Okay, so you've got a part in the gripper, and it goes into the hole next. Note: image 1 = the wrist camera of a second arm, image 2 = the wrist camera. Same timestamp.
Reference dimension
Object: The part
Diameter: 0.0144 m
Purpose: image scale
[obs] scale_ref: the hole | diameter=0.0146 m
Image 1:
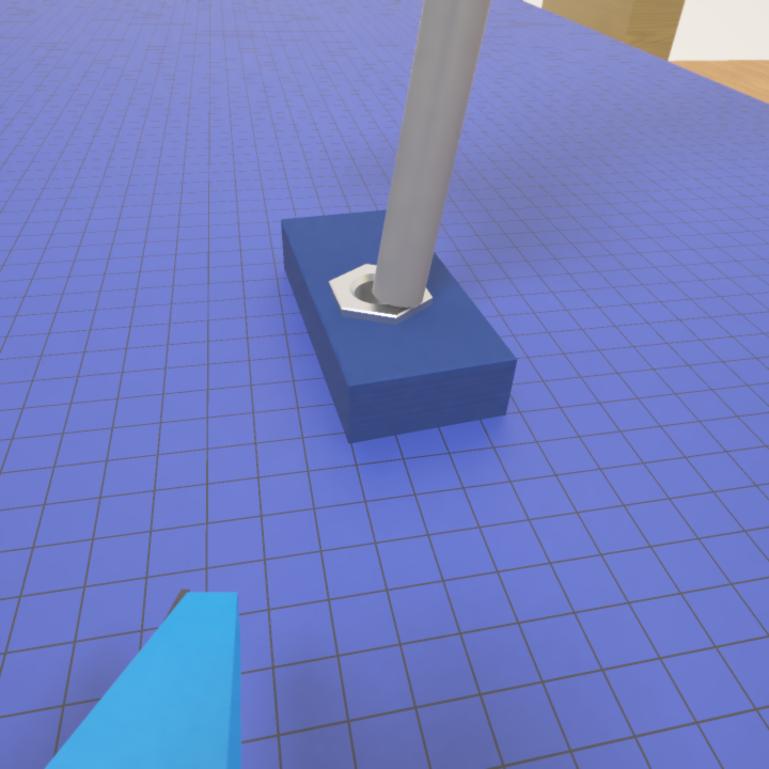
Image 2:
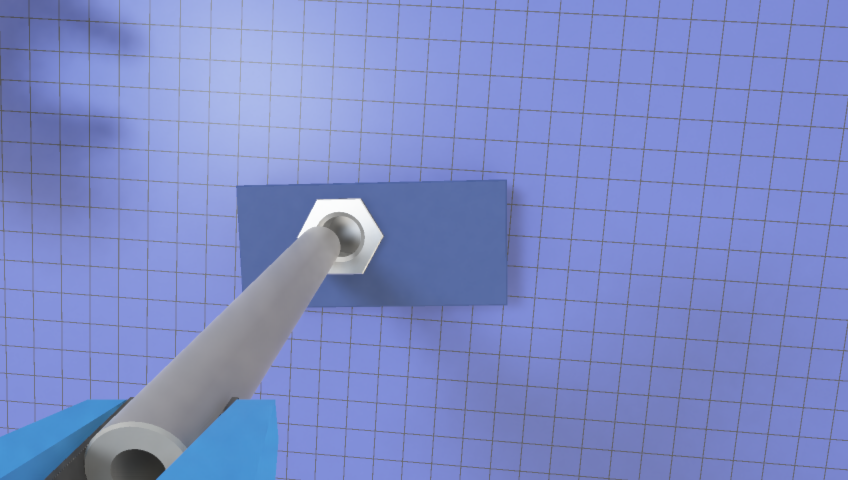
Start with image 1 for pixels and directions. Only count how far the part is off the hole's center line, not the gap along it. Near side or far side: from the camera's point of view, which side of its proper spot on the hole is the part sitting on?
Near side

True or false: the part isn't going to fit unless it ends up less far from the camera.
False

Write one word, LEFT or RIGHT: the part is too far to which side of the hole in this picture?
RIGHT

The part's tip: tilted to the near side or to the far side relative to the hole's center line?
Near side

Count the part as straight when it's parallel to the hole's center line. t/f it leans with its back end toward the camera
false

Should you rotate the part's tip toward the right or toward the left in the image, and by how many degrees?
Toward the right, 8°

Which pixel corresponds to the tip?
(397, 294)

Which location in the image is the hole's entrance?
(380, 288)

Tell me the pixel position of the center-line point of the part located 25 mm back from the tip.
(415, 207)

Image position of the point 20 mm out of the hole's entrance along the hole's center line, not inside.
(382, 222)

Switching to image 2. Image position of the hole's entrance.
(339, 237)

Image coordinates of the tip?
(319, 246)

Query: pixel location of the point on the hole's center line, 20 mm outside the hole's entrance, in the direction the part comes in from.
(325, 242)

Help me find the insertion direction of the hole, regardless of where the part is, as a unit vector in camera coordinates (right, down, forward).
[0.04, -0.10, 0.99]

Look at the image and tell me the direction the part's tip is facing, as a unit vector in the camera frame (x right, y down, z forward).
[0.00, -0.25, 0.97]

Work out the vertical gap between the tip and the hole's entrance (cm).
0.13

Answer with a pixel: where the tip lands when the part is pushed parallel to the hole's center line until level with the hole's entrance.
(320, 245)

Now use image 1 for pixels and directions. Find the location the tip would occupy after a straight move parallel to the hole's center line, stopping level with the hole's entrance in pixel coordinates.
(397, 298)

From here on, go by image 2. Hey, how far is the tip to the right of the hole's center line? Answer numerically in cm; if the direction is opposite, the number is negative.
-0.67

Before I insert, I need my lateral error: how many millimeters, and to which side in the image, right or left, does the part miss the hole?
6.7 mm, left
